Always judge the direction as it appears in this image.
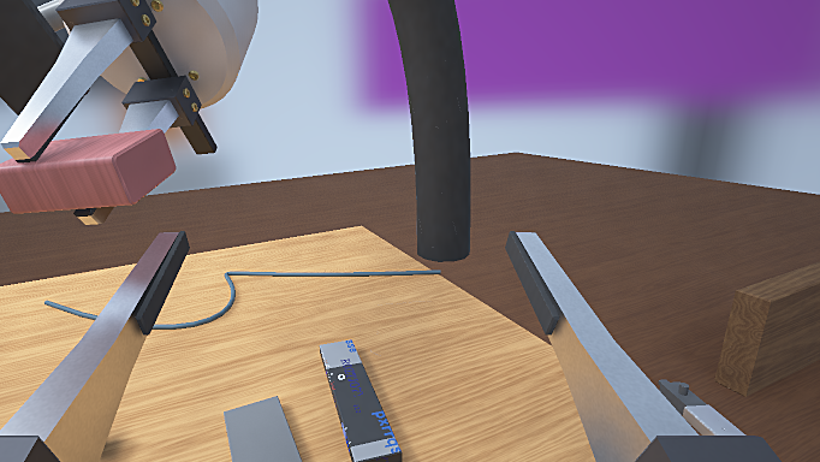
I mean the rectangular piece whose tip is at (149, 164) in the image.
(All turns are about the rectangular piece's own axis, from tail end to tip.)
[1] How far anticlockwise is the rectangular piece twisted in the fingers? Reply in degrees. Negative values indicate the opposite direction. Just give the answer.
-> -23
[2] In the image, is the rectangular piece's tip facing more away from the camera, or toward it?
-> toward
